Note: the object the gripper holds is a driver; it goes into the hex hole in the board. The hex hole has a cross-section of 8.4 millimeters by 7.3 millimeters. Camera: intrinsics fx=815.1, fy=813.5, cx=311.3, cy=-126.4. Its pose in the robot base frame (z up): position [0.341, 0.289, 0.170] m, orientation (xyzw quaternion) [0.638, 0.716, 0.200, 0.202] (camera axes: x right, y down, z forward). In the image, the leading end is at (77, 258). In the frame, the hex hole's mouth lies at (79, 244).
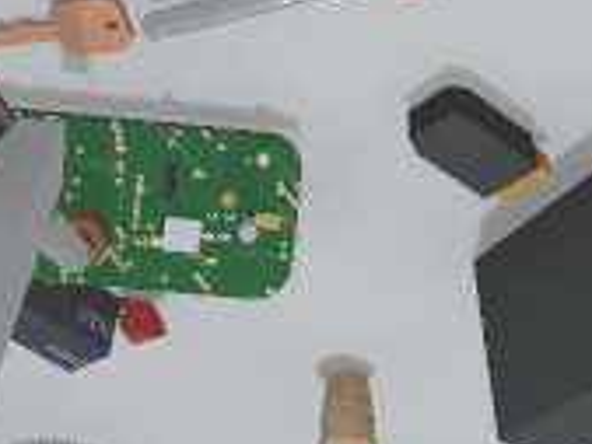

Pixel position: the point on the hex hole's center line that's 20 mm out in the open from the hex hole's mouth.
(60, 270)
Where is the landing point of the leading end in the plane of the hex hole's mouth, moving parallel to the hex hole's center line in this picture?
(86, 245)
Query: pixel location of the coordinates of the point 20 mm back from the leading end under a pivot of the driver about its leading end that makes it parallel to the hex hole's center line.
(57, 286)
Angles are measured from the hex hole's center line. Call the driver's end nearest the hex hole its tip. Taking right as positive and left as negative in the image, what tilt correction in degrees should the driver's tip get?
3°
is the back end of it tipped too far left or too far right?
right
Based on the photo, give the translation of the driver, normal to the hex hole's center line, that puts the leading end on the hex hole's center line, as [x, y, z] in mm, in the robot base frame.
[0.1, -2.0, 0.1]
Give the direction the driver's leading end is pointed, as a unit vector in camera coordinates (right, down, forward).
[-0.08, 0.55, 0.83]
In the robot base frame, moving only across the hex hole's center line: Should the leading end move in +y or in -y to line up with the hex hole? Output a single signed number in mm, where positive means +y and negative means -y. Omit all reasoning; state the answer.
-2
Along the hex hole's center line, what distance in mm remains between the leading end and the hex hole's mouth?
10 mm
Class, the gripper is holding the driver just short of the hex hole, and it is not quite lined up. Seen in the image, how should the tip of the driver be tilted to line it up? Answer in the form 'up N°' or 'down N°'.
up 27°
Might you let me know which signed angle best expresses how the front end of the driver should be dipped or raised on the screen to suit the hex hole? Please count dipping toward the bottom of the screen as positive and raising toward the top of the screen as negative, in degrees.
-27°
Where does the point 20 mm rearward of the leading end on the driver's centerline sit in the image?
(64, 245)
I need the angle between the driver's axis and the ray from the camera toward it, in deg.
13
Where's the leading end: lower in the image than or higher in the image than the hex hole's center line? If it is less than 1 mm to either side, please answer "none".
none
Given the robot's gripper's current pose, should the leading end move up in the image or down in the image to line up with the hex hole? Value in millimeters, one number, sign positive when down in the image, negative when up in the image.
0
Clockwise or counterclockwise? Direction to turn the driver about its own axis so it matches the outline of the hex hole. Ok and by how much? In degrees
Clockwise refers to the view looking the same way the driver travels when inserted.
Unclear from this view: somewhere between 2° clockwise and 27° counterclockwise. A closer look or another angle would help.
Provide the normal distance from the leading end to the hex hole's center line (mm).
2
